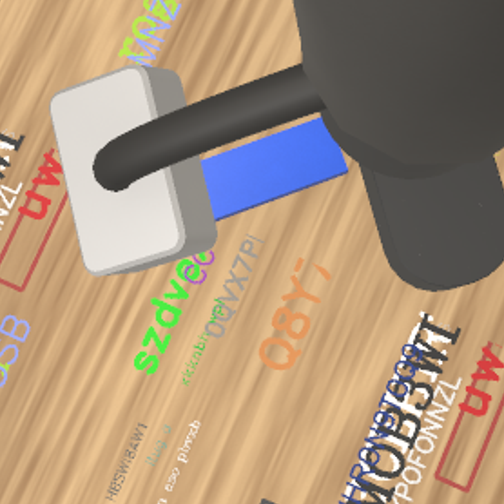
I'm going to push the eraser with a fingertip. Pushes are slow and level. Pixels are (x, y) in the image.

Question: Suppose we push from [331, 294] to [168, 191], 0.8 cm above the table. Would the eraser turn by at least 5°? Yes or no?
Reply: Yes
